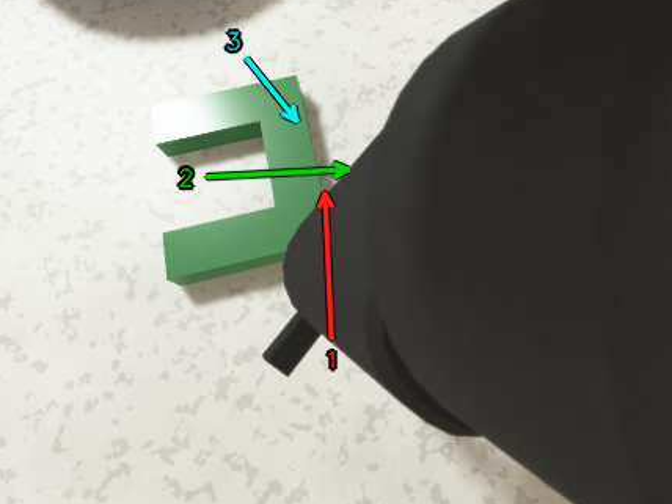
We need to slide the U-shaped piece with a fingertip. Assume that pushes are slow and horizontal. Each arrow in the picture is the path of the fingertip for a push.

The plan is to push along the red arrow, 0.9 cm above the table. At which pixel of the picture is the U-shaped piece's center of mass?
[254, 172]

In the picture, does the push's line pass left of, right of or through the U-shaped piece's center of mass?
Right of it

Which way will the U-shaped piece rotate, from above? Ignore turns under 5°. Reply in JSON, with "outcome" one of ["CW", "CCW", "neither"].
{"outcome": "CCW"}
